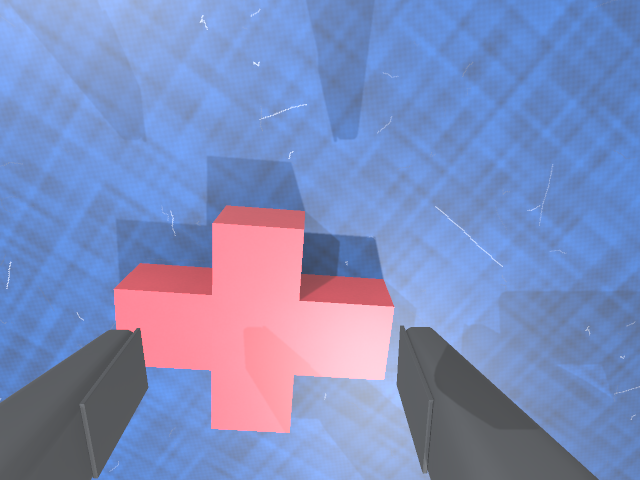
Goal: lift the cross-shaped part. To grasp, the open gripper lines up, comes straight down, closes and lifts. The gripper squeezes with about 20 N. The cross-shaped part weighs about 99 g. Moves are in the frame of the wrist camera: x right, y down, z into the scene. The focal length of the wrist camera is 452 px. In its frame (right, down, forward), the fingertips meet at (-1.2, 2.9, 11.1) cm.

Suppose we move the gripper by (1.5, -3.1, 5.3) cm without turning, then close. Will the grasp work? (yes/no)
no

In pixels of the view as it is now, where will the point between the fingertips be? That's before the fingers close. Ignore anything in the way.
(327, 233)

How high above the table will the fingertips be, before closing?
1.0 cm

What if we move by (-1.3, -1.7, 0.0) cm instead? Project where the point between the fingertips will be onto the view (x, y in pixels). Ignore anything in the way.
(219, 287)

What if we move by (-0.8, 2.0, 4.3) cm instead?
(263, 381)

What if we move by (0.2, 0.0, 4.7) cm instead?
(290, 322)

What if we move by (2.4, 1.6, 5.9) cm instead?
(353, 358)

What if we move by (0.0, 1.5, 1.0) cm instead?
(276, 402)
